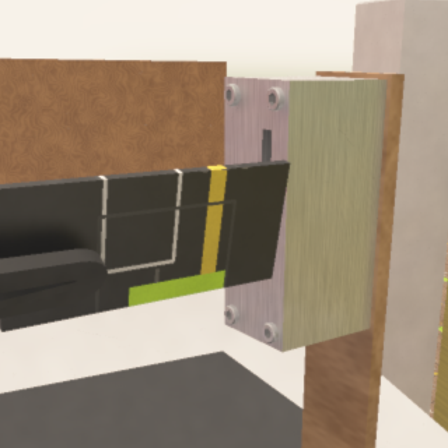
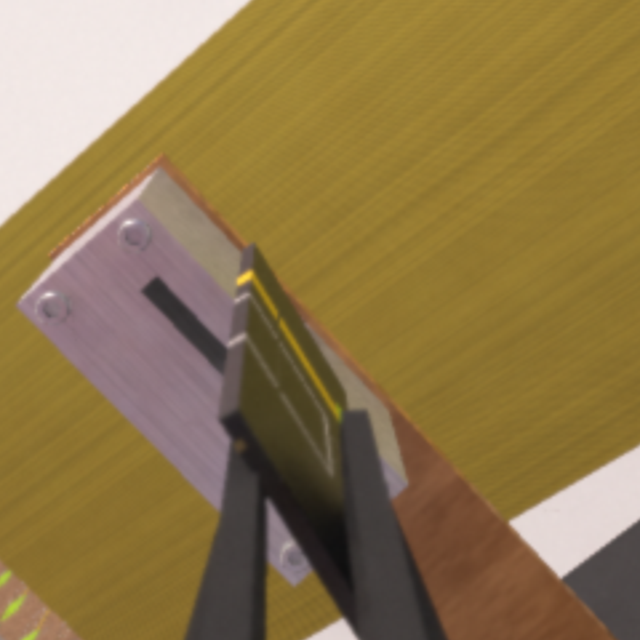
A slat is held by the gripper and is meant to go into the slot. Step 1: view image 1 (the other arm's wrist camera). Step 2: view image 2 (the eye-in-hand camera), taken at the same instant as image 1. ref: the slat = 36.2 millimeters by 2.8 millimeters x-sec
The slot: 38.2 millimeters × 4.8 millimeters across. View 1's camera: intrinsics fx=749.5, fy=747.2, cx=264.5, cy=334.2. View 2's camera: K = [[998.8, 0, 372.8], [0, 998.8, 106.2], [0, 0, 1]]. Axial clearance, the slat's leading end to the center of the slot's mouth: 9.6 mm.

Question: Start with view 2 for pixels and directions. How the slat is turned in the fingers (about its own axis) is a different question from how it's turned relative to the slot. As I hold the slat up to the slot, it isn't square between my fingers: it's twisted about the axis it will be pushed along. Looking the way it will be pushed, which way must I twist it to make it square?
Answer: Clockwise
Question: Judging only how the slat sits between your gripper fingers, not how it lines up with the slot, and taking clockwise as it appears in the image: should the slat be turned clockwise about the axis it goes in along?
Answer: Yes
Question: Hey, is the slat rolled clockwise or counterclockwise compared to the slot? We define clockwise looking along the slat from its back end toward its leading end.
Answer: Clockwise
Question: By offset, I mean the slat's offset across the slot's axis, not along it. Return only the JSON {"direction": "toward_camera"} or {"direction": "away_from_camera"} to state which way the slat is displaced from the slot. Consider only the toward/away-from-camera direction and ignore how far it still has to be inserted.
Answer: {"direction": "toward_camera"}
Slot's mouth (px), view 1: (265, 191)
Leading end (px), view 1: (278, 221)
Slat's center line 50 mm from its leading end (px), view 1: (125, 243)
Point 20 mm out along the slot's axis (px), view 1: (213, 197)
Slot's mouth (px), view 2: (211, 348)
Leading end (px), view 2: (294, 320)
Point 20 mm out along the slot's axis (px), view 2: (204, 383)
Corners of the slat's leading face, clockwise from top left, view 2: (242, 248), (254, 241), (345, 390), (333, 397)
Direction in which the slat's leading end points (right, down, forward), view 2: [-0.09, -0.10, 0.99]
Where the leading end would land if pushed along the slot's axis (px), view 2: (293, 306)
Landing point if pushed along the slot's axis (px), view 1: (303, 217)
